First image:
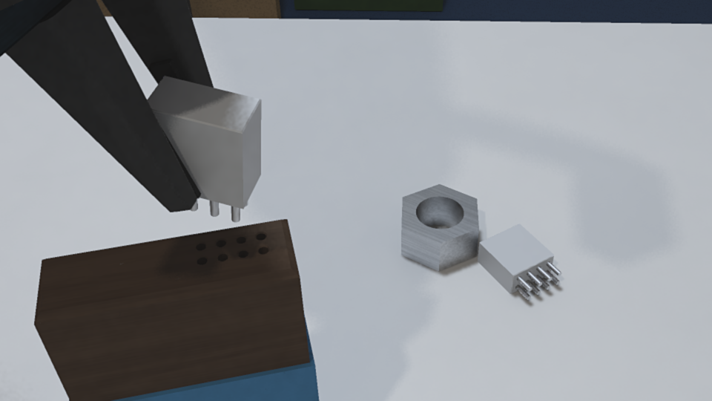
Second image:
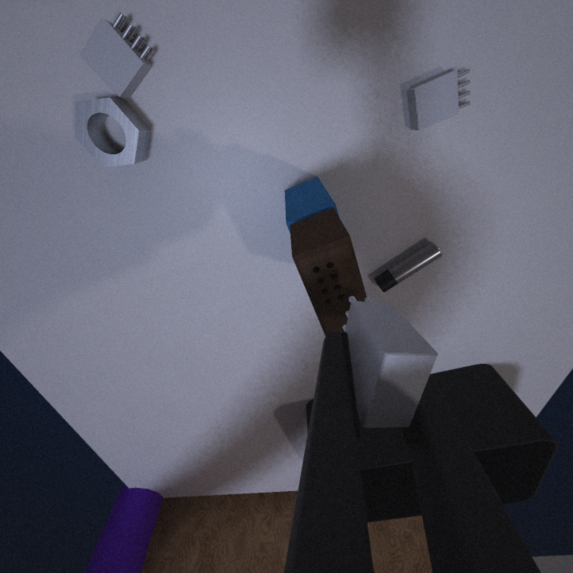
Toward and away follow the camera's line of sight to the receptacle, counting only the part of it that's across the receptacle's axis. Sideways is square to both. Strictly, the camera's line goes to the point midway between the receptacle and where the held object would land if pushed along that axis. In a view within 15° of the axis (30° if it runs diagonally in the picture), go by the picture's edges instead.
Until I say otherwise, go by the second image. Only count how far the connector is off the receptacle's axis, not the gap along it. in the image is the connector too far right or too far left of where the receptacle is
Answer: too far right
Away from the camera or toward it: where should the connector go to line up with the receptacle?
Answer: Toward it
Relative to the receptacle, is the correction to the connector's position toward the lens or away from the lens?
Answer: Toward the lens
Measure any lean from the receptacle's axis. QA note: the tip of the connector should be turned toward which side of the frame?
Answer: Right
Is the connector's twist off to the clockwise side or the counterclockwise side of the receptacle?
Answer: clockwise
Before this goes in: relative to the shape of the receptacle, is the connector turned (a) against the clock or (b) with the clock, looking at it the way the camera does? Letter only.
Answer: b
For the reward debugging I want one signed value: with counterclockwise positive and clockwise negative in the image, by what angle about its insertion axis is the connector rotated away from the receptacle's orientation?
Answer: -27°
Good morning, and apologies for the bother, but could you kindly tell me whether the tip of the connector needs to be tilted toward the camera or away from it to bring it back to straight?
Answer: Toward
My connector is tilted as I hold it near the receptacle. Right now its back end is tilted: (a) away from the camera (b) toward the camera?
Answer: b
